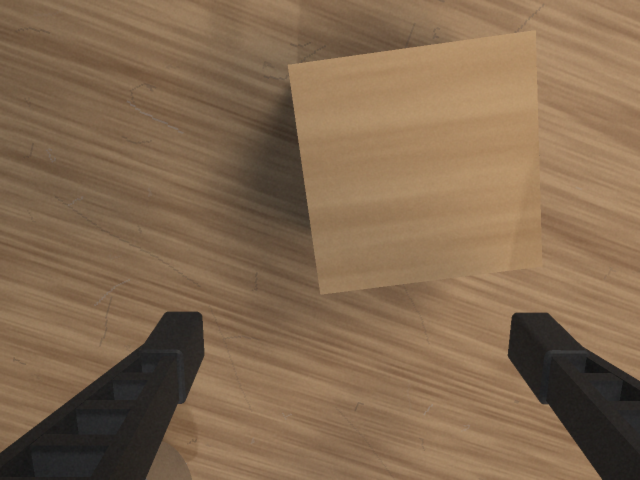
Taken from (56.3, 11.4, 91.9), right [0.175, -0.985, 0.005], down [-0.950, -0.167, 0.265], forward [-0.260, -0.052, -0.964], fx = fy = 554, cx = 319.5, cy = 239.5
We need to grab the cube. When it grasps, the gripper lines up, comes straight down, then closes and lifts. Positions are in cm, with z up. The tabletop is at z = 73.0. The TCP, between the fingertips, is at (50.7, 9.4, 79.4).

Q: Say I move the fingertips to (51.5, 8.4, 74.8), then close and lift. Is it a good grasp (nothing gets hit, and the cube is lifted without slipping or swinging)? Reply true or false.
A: false
